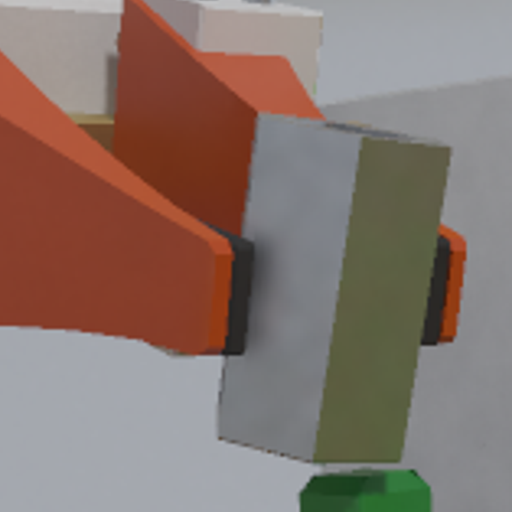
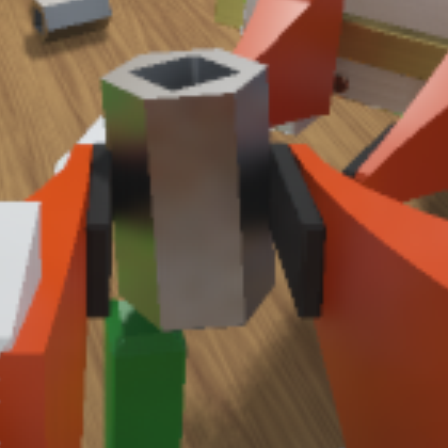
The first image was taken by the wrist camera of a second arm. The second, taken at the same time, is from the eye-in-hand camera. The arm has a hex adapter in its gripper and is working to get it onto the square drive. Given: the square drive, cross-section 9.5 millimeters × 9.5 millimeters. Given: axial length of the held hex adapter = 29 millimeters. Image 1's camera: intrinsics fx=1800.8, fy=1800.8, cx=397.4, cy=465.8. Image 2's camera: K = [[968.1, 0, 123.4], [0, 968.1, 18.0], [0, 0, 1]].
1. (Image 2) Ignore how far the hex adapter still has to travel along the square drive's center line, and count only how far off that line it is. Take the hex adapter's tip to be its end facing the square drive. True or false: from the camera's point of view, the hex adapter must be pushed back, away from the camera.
False

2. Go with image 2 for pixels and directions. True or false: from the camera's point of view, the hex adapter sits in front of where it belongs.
False

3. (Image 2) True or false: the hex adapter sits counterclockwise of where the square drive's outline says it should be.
True.

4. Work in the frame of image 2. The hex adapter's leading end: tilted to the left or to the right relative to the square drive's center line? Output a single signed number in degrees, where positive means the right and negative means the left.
+6

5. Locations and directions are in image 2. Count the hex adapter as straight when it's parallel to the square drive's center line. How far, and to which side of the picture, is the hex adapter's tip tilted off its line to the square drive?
6° to the right

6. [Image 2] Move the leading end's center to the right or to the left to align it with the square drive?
left

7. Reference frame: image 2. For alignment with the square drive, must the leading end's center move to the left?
yes

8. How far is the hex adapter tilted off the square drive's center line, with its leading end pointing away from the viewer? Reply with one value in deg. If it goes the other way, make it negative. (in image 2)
-13

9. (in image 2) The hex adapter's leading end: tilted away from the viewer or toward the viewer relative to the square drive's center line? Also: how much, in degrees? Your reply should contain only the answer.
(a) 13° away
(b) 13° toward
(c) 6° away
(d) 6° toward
b

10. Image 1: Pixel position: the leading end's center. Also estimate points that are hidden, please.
(306, 439)

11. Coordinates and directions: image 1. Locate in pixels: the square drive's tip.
(363, 472)

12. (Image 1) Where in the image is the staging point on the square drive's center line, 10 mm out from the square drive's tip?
(358, 369)

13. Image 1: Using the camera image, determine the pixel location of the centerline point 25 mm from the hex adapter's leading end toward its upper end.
(346, 174)

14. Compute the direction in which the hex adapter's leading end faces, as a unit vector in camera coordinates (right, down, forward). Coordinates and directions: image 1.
[-0.16, 0.96, 0.23]

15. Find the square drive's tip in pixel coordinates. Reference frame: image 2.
(144, 315)

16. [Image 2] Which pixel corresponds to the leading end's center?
(197, 291)

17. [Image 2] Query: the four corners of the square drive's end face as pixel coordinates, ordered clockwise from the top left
(110, 296), (169, 290), (180, 336), (118, 342)

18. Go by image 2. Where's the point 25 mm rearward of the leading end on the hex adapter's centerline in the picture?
(185, 104)

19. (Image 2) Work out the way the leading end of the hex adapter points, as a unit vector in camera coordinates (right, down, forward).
[0.07, 0.96, 0.25]

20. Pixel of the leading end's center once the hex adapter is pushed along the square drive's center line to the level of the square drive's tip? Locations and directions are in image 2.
(196, 313)

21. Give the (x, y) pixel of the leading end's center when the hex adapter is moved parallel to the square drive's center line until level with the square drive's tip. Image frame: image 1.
(308, 479)

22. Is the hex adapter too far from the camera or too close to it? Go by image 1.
Too close to the camera, by 4 mm.

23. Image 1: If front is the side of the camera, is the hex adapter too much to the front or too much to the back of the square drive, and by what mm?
Too much to the front, 4 mm.

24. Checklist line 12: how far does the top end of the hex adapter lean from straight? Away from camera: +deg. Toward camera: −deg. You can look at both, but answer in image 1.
-9°

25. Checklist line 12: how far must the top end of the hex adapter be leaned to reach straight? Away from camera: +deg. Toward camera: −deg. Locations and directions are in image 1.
9°
